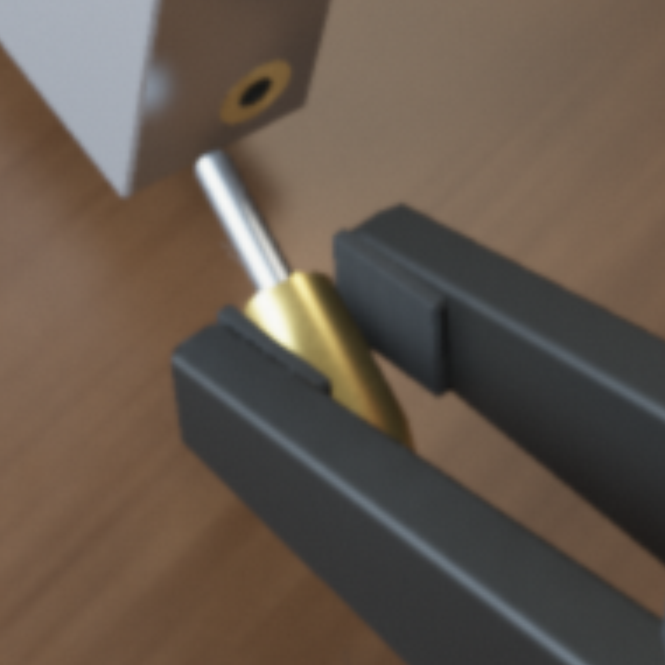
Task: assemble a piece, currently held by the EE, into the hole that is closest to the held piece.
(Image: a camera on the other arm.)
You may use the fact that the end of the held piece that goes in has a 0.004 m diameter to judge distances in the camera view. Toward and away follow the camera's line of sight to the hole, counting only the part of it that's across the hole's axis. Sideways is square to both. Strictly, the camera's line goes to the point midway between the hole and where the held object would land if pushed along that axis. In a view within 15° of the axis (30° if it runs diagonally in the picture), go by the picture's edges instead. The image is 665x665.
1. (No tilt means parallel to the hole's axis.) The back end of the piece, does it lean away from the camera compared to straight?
No
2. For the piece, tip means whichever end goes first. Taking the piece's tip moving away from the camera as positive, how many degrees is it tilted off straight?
5.2°
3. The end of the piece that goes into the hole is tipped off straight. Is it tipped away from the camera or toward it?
away
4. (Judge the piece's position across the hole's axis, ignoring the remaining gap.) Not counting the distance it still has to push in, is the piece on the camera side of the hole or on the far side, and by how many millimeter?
On the camera side, 5 mm.
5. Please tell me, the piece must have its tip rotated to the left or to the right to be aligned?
To the left.
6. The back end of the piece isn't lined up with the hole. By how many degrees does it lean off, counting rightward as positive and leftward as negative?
-9.8°
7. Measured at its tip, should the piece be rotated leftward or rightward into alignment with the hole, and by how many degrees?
Leftward, 9.8°
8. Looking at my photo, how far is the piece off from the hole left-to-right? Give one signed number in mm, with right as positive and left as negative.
-8 mm
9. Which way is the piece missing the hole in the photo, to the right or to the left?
It's missing it to the left.
